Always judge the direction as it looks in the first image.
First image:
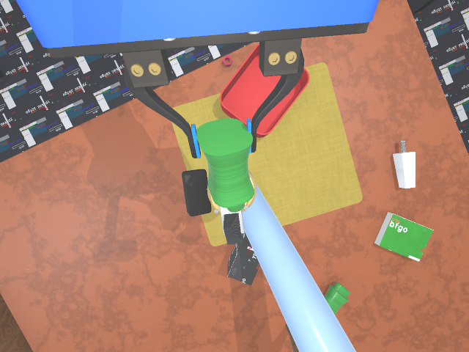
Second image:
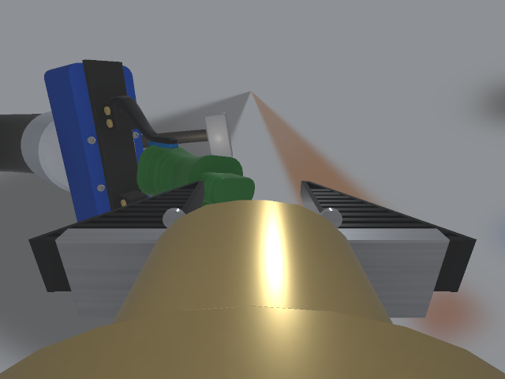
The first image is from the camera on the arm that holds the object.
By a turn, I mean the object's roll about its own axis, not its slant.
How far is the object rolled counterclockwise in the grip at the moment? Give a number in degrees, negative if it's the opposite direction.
14

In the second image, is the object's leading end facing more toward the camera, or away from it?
Toward

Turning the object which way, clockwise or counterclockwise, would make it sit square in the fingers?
Clockwise
